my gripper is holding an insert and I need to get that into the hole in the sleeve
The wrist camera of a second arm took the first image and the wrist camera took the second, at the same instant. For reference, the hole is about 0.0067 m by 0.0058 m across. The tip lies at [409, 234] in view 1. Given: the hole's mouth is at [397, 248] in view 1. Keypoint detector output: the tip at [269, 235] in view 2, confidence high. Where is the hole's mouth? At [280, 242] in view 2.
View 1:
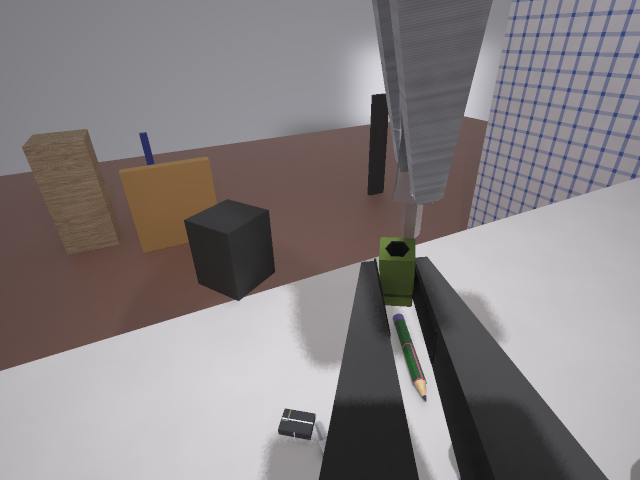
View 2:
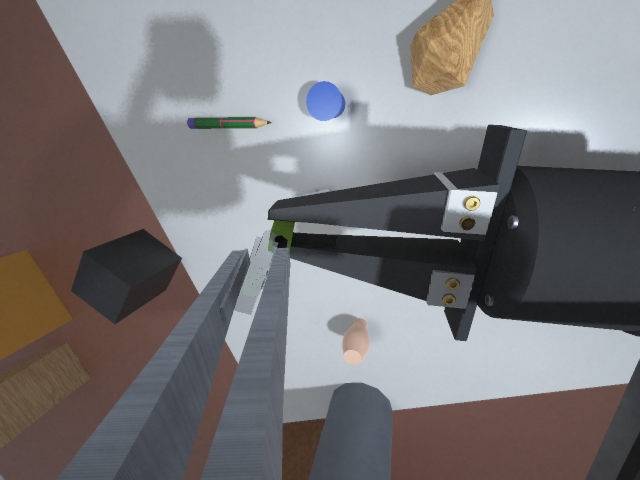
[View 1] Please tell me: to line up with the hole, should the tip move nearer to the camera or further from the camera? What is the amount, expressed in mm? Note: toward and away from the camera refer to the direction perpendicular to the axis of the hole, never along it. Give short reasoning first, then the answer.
View 1: tip at [409, 234], hole at [397, 248]
View 2: tip at [269, 235], hole at [280, 242]
Let g be the gap along the axis, d the offset away from view 1's camera, and s the offset to the right in view 1
s ≈ 3.3 mm
In view 1 it looks 4.5 mm out along the axis: 0.69 g + 0.73 d - 0.02 s = 4.5
In view 2 it looks -4.8 mm across the axis (right is positive): -1.0 d - 0.04 s = -4.8
Solving: g = 1.7 mm, d = 4.7 mm
So: 4.7 mm nearer
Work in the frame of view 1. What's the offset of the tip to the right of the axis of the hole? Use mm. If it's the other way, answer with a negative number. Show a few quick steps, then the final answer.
Tip at [409, 234], hole at [397, 248]
Gap along the axis ≈ 1.7 mm
Pushed straight in, it lands at [409, 238]
Its miss has a component of 11.5 px to the right
Scale that way ≈ 3.44 px/mm
Offset = 11.5 / 3.44 = 3.3 mm
So: 3.3
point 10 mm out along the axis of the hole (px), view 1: [398, 223]
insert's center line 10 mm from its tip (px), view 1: [412, 208]
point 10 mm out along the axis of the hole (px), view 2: [277, 253]
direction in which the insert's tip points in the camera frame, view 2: [0.00, -0.41, 0.91]
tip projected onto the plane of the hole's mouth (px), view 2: [270, 233]
